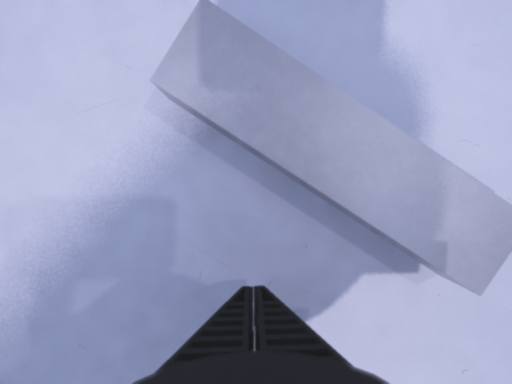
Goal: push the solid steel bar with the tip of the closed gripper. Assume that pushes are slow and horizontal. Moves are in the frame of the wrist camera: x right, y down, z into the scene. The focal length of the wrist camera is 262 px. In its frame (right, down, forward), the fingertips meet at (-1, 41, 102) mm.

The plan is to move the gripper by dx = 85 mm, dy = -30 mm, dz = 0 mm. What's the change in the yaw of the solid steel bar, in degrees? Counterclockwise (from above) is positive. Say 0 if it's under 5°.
19

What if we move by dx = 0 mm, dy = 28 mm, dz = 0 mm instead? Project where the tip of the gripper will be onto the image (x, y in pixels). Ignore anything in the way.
(253, 369)

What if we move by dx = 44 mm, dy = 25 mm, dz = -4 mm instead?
(369, 367)

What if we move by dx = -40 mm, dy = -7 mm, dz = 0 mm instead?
(149, 277)
